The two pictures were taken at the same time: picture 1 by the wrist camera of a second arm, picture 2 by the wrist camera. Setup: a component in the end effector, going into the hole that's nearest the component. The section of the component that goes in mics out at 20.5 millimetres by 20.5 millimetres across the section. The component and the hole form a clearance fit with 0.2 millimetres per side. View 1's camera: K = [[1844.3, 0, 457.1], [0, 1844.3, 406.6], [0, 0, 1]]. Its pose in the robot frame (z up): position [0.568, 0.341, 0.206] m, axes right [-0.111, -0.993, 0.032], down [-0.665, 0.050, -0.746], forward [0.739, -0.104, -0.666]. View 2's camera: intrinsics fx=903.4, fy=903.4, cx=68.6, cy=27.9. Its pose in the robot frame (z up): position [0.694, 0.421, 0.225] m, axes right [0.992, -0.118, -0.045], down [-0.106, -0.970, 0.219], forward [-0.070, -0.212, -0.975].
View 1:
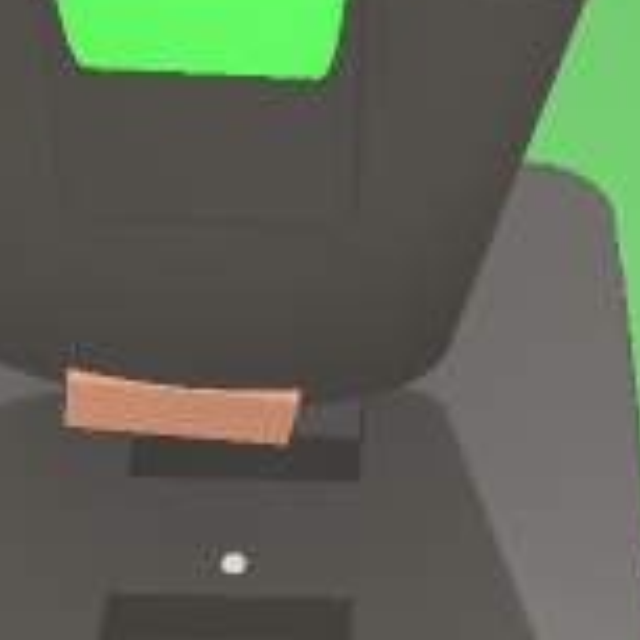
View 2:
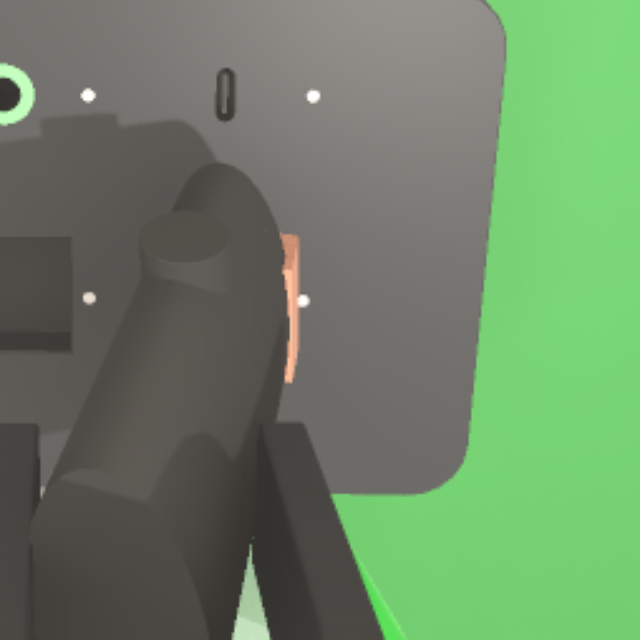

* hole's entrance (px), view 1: [253, 402]
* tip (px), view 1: [182, 346]
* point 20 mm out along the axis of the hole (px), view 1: [244, 236]
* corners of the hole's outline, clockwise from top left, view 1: [158, 331], [364, 336], [356, 478], [131, 474]
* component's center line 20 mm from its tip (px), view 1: [201, 228]
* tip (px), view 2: [234, 278]
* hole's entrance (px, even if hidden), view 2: [219, 298]
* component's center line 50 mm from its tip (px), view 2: [149, 552]
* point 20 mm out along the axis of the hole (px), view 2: [236, 368]
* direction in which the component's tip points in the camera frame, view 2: [0.35, -0.38, 0.86]
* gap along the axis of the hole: 6 mm
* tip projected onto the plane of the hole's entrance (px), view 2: [229, 262]
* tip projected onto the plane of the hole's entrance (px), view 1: [186, 390]
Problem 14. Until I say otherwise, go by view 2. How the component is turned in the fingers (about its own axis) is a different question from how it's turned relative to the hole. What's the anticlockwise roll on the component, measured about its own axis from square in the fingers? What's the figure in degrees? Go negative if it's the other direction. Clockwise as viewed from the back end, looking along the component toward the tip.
5
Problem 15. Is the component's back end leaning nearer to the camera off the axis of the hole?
no
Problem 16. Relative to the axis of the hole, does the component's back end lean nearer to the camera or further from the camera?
further
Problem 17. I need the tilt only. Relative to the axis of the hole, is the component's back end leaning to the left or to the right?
left
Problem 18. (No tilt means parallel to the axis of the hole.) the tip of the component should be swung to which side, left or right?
left
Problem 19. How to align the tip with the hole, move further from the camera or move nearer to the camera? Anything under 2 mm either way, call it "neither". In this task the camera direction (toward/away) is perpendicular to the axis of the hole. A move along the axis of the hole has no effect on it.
further
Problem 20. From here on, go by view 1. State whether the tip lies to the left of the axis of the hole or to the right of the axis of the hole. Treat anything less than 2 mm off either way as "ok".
left
